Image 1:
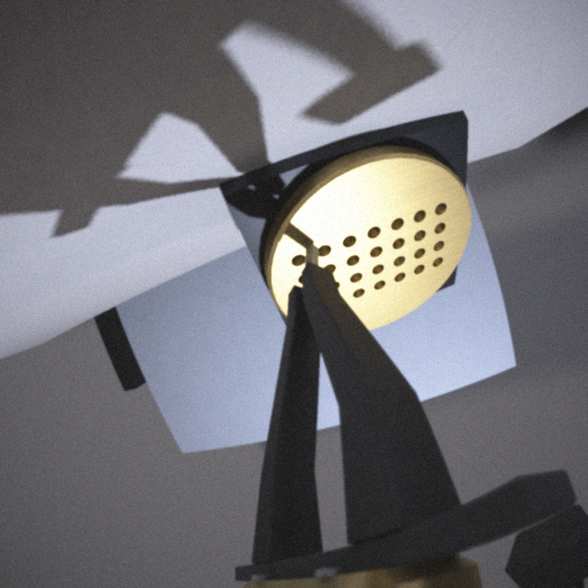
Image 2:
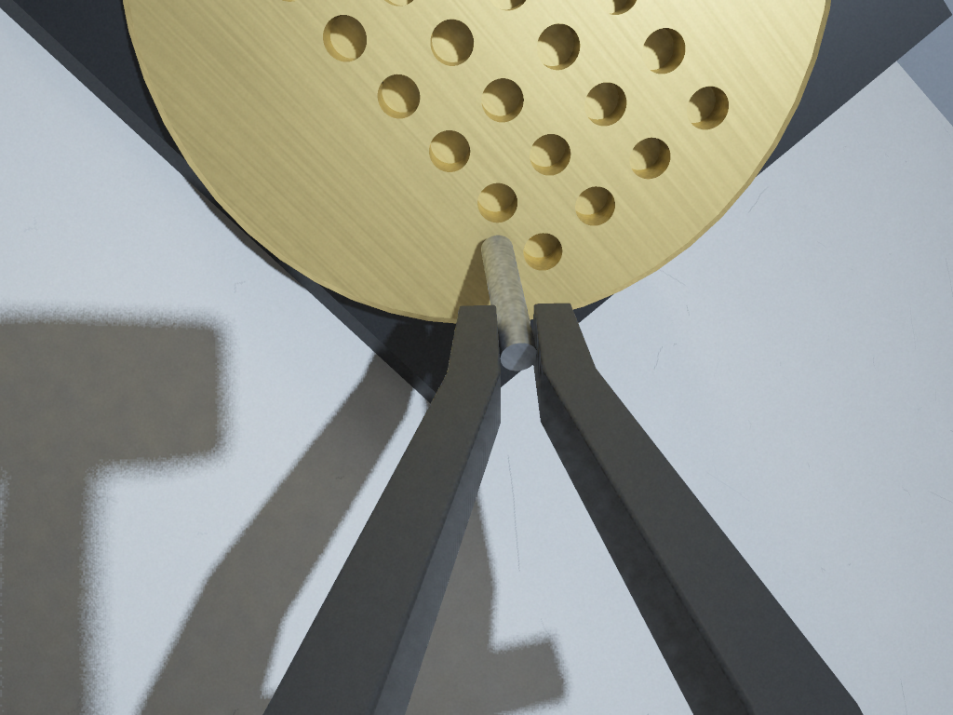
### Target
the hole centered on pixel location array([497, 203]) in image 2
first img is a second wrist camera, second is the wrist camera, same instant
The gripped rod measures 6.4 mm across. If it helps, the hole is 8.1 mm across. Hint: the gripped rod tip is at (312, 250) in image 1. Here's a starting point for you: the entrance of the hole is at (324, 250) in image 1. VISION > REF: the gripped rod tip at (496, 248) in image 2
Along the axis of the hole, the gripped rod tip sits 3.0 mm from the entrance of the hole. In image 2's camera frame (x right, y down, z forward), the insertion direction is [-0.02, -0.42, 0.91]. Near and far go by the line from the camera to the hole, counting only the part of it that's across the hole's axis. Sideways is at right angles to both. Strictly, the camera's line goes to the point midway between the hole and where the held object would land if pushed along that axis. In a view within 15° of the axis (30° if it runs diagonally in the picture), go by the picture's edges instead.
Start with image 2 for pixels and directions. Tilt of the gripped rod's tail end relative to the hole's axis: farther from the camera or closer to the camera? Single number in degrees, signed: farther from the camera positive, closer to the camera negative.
18

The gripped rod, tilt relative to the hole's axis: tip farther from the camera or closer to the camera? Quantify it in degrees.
closer, 18°

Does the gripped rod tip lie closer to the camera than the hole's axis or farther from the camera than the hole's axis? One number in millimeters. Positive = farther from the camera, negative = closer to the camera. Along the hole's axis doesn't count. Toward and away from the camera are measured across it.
8.4

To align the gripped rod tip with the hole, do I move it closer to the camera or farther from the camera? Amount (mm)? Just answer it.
closer, 8.4 mm

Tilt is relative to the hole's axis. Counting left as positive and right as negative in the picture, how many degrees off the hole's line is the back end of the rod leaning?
-2°

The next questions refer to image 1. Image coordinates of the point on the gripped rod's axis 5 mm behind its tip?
(311, 255)

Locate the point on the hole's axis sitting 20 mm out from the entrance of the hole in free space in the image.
(337, 276)

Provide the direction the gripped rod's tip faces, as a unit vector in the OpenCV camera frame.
[0.06, -0.66, 0.75]

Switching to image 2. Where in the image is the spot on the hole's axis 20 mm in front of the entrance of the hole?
(502, 230)

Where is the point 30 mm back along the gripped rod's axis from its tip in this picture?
(516, 346)

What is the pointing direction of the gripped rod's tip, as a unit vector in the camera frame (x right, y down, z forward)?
[-0.10, -0.67, 0.74]

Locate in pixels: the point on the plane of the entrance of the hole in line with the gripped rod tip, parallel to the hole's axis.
(496, 244)

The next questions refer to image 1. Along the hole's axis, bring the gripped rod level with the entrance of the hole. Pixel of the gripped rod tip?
(310, 246)

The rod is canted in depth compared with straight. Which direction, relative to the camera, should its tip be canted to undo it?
Toward the camera

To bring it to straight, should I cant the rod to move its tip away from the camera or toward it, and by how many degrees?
Tip toward the camera, 11°
